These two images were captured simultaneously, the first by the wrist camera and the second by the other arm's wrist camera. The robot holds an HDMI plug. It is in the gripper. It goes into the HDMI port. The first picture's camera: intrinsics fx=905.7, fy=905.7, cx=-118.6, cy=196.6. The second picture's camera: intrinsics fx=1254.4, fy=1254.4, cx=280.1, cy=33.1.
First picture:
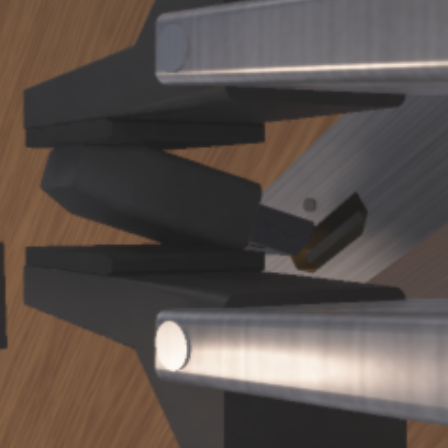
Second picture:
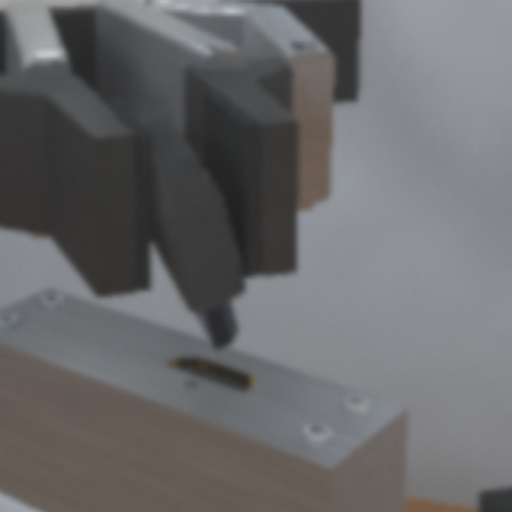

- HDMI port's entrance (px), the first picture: [328, 238]
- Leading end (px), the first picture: [278, 238]
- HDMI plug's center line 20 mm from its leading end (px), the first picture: [141, 193]
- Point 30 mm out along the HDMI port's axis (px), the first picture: [138, 241]
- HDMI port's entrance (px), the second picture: [214, 371]
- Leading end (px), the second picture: [214, 318]
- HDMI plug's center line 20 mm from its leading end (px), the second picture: [181, 208]
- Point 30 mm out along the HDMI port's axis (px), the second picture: [215, 177]
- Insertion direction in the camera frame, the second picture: [-0.02, 0.98, 0.20]
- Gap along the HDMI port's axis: 8 mm
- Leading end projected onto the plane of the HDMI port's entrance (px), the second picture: [214, 371]
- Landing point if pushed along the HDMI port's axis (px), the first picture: [328, 238]

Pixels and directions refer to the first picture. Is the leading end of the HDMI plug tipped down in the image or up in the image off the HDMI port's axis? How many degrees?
18° down

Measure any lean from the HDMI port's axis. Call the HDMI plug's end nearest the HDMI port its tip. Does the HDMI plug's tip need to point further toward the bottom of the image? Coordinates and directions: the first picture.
No

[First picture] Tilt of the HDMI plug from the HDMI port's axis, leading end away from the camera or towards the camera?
Towards

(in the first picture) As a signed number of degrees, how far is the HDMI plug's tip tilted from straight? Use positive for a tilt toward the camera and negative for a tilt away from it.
+10°

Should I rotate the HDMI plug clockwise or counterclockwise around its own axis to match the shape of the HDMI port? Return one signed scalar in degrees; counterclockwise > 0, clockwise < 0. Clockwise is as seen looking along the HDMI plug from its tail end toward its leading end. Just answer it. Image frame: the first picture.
35

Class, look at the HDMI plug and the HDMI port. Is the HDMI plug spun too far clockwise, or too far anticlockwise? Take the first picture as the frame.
clockwise
